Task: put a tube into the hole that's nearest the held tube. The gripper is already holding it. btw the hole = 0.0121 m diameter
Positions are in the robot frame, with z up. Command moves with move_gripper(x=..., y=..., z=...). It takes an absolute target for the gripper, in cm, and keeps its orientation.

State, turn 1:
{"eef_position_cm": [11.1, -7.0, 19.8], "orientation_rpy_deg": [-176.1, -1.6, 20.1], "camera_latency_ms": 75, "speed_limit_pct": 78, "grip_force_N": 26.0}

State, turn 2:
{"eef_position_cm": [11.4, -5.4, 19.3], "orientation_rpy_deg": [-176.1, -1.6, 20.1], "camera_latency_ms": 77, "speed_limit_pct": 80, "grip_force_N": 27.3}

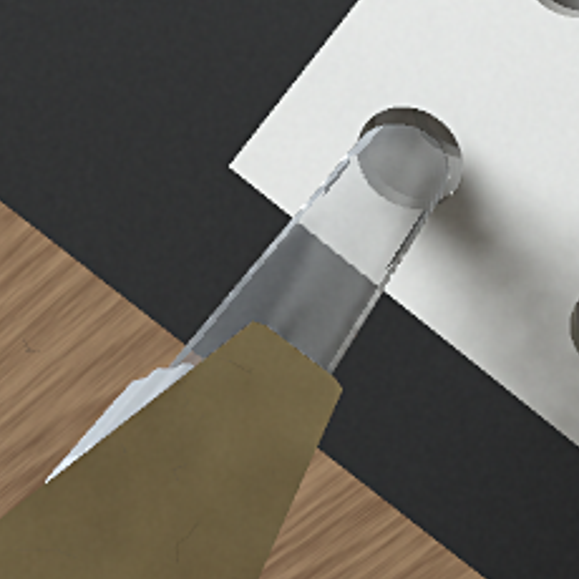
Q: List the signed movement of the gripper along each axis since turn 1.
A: [0.3, 1.6, -0.5]

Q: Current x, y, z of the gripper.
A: [11.4, -5.4, 19.3]

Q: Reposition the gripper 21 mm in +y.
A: move_gripper(x=11.4, y=-3.3, z=19.3)
